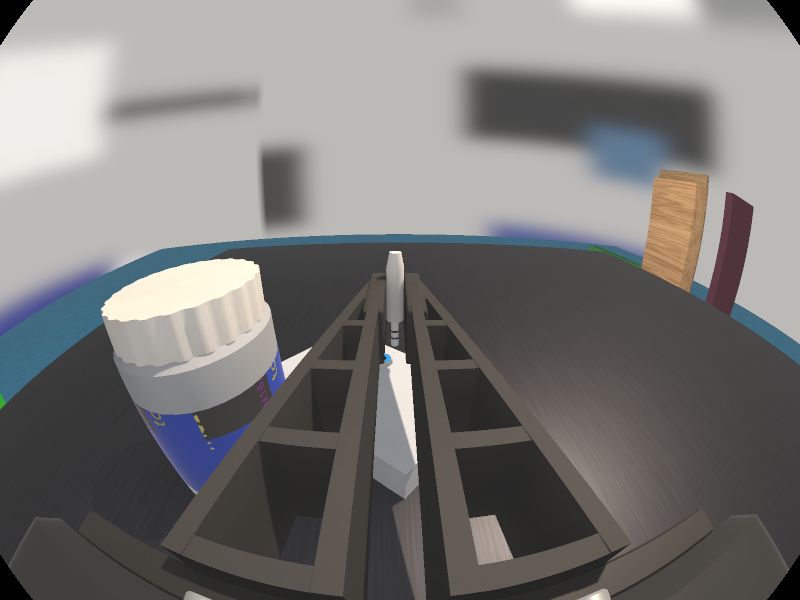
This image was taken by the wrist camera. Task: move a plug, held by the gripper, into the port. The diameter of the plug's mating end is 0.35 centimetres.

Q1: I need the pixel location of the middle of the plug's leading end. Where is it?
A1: [394, 345]
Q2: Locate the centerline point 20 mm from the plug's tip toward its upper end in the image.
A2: [395, 307]
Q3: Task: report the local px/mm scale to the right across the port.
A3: 2.0
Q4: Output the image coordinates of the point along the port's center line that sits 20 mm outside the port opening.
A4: [381, 323]
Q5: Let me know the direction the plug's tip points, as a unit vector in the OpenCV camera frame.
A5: [-0.01, 0.93, 0.38]
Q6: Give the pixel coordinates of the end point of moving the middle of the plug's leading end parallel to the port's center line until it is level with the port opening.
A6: [394, 361]
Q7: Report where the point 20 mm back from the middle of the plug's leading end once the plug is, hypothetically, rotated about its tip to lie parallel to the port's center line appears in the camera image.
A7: [394, 307]
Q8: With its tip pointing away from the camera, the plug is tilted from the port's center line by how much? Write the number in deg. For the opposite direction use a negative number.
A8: 0
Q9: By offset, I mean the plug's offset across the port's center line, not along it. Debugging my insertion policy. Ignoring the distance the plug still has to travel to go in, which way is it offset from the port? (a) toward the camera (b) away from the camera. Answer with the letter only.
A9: a
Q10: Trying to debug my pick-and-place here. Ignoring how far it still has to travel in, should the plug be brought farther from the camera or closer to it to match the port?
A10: Farther
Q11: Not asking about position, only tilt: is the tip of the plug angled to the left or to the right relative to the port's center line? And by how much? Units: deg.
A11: 0 deg
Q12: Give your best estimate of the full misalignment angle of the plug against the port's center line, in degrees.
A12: 0 deg
